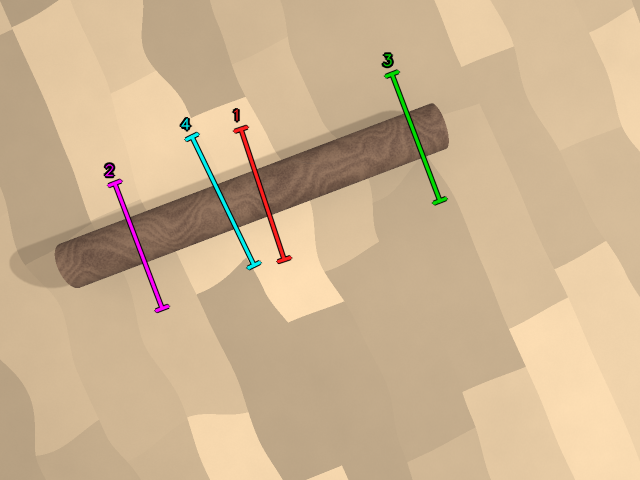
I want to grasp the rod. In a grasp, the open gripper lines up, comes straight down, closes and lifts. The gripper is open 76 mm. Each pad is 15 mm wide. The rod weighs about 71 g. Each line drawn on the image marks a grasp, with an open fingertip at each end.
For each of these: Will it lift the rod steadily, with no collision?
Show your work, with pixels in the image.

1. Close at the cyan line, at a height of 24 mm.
Open fingertips: [191, 136] and [254, 265]
Way in: clear.
The fingers overlap it by 3 mm from their tips.
They meet a corner or a slope.
That's too steep for friction to hold.
Answer: No.
